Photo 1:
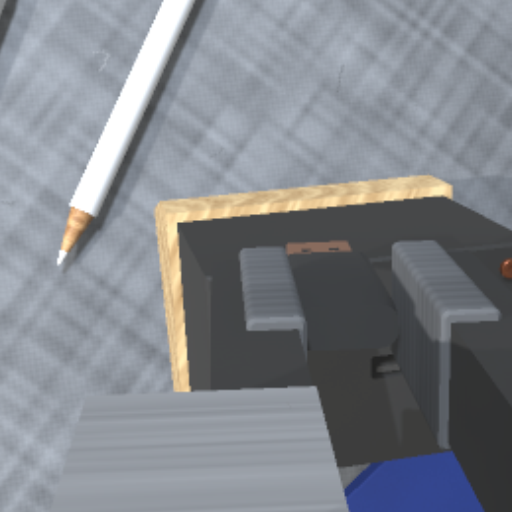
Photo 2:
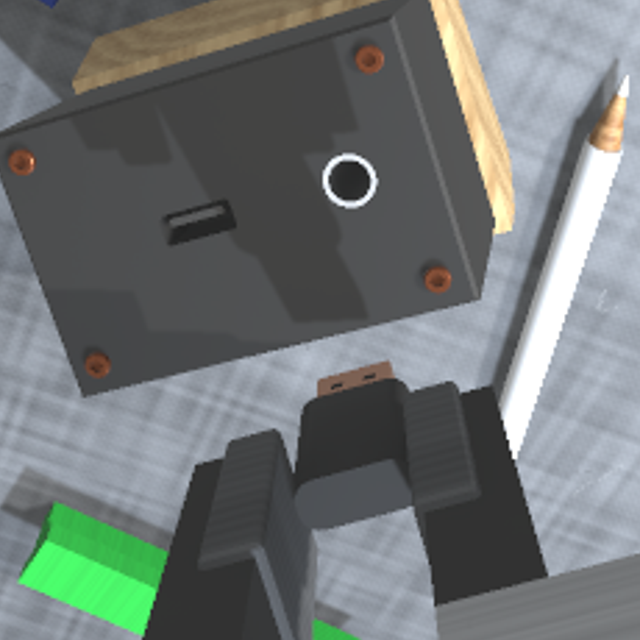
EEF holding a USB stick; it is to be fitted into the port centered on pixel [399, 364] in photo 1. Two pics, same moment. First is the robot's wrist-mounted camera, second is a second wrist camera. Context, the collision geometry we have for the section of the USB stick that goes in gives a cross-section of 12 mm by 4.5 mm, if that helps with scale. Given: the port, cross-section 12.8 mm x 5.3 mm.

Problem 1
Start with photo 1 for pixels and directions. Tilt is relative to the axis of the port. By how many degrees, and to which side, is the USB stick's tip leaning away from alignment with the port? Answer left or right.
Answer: 9.3 degrees, right
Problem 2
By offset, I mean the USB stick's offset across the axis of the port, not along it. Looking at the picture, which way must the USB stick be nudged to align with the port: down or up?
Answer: Down
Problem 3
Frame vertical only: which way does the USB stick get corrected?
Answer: Toward the bottom
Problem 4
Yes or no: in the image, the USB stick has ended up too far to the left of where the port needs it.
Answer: Yes
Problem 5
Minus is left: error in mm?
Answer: -21.8 mm
